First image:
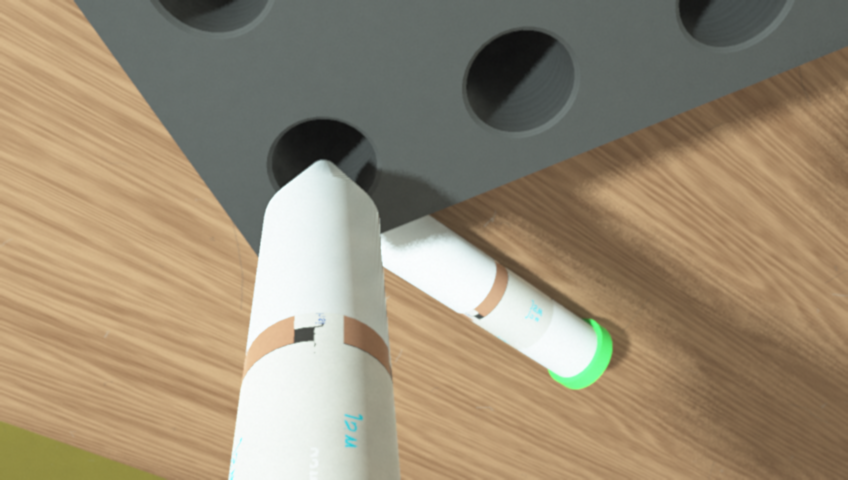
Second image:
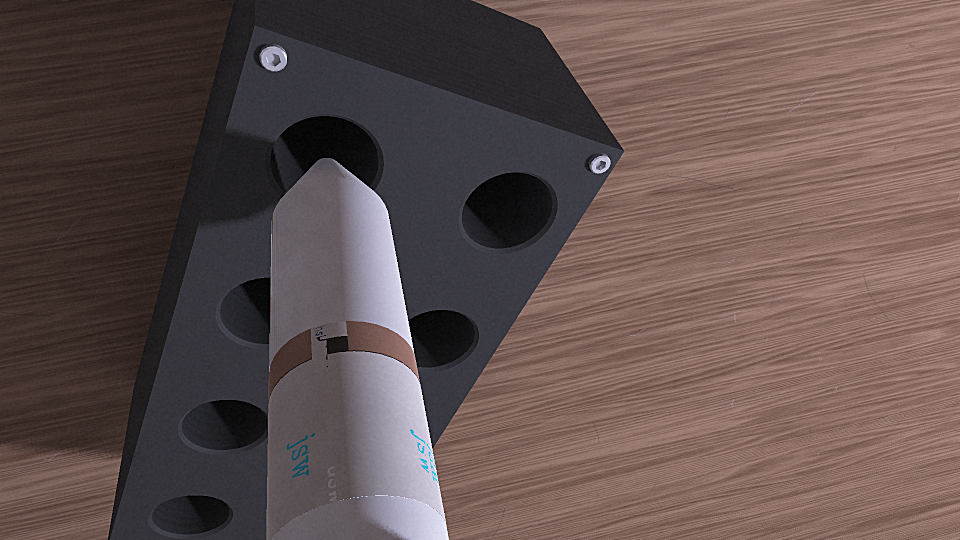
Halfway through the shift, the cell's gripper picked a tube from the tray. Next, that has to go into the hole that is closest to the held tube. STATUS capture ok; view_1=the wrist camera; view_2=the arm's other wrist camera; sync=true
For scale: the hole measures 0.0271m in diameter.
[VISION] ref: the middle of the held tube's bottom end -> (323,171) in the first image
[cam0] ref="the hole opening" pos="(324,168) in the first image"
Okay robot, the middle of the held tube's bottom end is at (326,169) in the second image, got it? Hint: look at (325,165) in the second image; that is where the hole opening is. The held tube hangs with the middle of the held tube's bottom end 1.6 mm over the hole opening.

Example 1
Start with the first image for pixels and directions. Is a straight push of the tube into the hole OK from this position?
Yes. It's lined up and straight, so push it straight in.
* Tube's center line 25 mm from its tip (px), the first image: (322,228)
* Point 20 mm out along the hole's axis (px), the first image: (322,211)
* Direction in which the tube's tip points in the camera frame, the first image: [-0.09, -0.59, 0.80]
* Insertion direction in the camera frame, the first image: [-0.09, -0.58, 0.81]
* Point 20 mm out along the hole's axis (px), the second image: (331,212)
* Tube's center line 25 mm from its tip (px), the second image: (331,228)
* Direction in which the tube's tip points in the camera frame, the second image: [-0.21, -0.65, 0.73]
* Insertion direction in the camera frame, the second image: [-0.23, -0.65, 0.72]
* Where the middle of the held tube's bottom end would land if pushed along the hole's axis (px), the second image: (326,165)
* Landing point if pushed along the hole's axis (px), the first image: (324,168)
